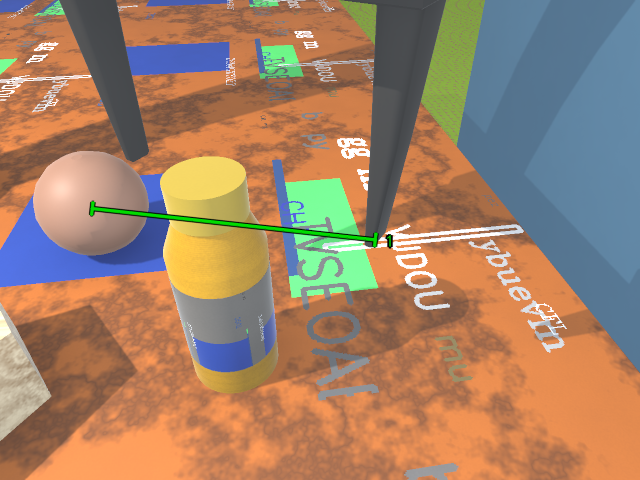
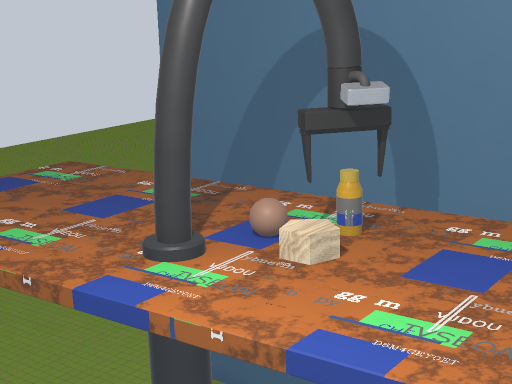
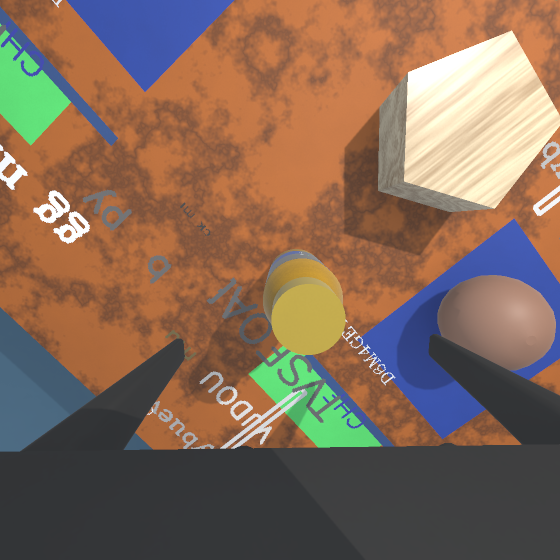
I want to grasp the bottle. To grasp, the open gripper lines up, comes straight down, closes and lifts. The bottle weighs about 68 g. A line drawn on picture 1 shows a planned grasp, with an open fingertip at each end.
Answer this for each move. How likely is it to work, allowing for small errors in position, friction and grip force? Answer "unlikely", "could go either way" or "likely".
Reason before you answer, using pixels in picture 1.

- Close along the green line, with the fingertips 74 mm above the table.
Open fingertips: (92, 208) and (375, 239)
Way in: clear.
The fingers overlap it by 22 mm from their tips.
Width at the pads: 32 mm
Once gripped, the pads press on it about 25° from head-on.
Weight: about 68 g
Center of mass: (224, 289), 5 mm horizontally from the middle of where it's gripped
The pads can hold that.
Answer: likely
